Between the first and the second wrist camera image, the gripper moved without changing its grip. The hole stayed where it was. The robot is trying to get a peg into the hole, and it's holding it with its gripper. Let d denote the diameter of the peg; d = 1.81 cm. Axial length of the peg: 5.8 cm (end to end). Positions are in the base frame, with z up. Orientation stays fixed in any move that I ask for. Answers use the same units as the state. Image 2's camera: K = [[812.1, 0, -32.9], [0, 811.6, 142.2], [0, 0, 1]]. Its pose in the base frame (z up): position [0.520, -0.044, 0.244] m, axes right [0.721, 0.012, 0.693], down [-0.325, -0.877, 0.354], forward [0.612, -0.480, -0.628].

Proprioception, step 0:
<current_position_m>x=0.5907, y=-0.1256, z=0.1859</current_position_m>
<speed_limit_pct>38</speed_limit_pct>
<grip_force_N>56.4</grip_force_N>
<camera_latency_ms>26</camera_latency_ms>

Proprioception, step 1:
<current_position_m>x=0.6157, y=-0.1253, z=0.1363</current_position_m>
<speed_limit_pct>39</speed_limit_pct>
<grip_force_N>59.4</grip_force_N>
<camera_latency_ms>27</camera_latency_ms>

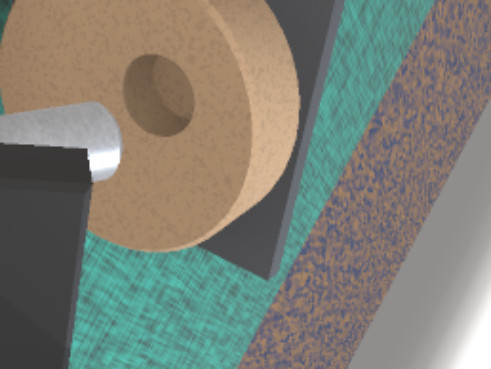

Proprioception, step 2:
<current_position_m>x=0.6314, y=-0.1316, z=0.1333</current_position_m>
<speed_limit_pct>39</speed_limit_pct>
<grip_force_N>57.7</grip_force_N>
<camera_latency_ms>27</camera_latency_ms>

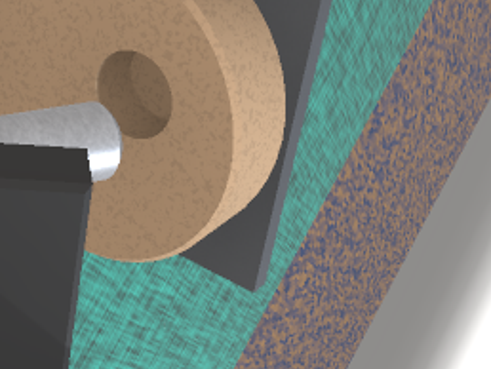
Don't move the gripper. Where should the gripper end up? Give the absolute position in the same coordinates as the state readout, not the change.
x=0.6314, y=-0.1316, z=0.1333
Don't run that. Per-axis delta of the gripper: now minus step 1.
x=0.0157, y=-0.0063, z=-0.0030
